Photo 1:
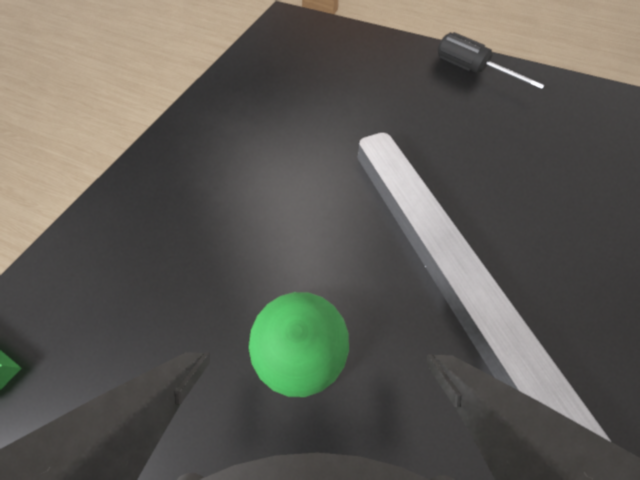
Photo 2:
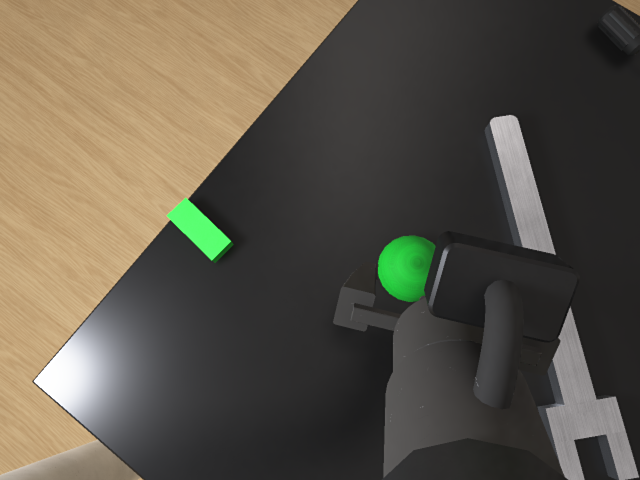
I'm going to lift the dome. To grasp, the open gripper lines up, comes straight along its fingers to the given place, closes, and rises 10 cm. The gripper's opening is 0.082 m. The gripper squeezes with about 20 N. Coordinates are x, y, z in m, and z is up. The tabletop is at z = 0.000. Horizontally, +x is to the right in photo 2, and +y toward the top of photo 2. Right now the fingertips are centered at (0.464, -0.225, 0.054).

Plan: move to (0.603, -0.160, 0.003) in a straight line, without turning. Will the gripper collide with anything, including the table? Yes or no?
Yes
